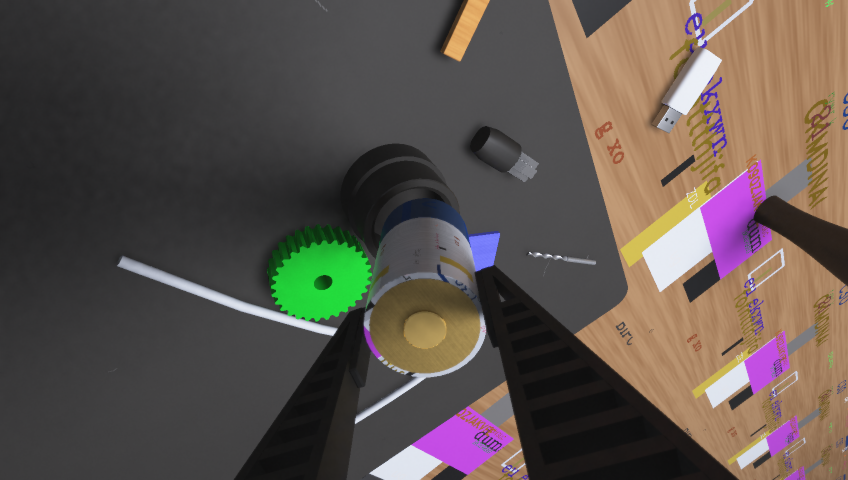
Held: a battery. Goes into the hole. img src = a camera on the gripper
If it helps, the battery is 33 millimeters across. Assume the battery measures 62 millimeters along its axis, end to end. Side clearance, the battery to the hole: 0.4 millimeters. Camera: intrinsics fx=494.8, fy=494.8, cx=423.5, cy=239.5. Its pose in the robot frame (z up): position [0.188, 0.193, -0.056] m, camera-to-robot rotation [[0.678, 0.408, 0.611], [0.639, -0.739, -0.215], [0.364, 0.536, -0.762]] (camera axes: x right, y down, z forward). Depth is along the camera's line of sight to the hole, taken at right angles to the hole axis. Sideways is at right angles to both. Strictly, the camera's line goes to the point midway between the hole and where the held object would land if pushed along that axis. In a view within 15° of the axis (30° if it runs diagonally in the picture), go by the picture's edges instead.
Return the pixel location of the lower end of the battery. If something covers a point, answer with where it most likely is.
x=424, y=239
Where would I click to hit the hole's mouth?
x=413, y=225
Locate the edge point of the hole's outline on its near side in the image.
x=395, y=198
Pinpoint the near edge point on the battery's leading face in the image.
x=404, y=202
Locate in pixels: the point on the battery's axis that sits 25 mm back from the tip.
x=424, y=268
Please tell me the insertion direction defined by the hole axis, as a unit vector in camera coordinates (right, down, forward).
[-0.36, -0.54, 0.76]
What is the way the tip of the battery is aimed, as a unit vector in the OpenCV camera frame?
[0.00, -0.39, 0.92]
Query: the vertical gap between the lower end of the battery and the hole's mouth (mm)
22.5
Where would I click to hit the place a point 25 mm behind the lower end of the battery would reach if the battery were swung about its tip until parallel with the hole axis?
x=451, y=278
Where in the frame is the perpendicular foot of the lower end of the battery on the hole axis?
x=433, y=255
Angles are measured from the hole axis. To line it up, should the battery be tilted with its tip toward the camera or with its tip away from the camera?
Tilt it 21° with its tip toward the camera.
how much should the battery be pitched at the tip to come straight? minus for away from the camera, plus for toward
+21°
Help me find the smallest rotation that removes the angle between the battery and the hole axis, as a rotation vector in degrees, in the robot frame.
[-5, 24, 0]
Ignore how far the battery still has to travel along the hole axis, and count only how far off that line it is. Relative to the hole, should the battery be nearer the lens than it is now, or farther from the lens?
Farther
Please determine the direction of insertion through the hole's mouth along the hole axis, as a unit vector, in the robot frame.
[0.00, 0.00, -1.00]
